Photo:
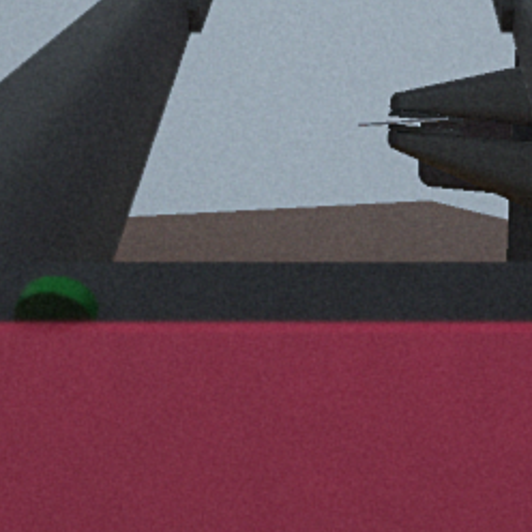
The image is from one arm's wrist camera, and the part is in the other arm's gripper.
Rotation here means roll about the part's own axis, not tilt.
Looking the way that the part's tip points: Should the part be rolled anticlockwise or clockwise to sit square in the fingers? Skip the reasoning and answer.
Anticlockwise
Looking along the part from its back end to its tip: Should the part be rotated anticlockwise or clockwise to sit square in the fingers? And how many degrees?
8.6° anticlockwise
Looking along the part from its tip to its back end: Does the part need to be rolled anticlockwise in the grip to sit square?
No
